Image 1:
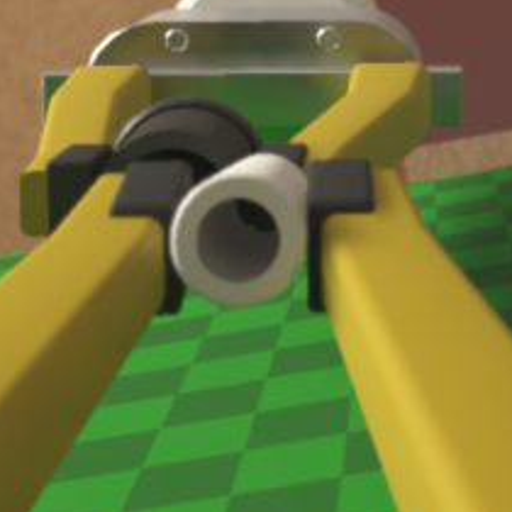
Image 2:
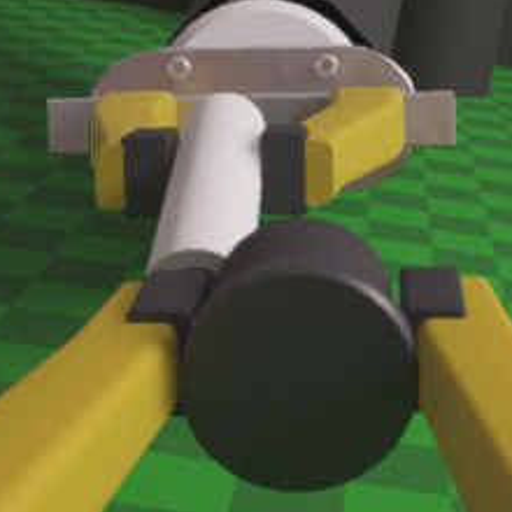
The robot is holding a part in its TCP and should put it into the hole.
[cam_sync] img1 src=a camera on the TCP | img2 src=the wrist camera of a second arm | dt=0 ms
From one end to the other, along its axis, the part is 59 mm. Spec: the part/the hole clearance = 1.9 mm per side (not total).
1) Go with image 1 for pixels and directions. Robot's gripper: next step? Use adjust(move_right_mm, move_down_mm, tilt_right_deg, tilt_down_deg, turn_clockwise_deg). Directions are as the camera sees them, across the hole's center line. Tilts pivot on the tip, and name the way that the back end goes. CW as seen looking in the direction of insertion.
adjust(-13.0, 1.0, 0, 8, 0)
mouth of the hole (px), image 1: [172, 208]
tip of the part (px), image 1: [265, 202]
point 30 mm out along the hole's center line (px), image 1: [144, 262]
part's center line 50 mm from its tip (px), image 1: [243, 232]
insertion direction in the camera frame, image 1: [-0.03, -0.03, 1.00]
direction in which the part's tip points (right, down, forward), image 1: [-0.03, 0.11, 0.99]
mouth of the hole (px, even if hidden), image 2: [302, 304]
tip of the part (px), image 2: [196, 297]
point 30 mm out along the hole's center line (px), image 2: [304, 233]
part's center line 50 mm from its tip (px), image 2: [221, 148]
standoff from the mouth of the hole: 1.1 mm
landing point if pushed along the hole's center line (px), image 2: [195, 300]
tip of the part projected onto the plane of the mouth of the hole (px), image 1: [265, 200]
